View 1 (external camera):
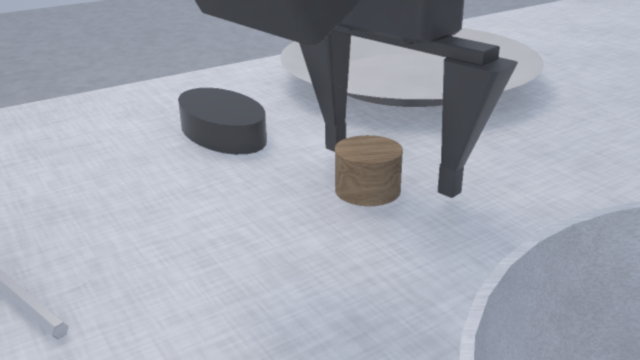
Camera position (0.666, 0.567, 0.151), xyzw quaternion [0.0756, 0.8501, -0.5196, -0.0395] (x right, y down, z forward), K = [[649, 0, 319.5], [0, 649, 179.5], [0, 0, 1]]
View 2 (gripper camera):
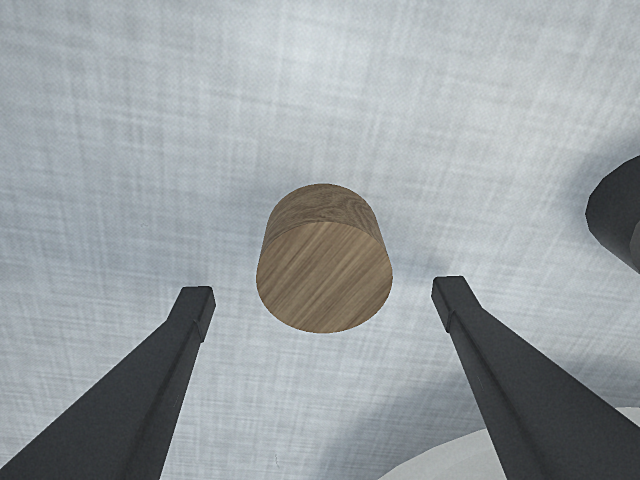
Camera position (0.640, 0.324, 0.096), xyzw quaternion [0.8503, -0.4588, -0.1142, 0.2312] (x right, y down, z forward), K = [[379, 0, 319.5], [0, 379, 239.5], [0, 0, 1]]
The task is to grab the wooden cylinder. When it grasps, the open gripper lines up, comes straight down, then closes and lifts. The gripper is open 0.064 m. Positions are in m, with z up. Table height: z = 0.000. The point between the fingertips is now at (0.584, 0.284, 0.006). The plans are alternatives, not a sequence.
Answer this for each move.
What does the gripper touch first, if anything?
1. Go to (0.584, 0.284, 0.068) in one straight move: Nothing
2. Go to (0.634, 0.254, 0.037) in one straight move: The wooden cylinder
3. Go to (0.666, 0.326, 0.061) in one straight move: Nothing
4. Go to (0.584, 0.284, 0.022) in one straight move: Nothing
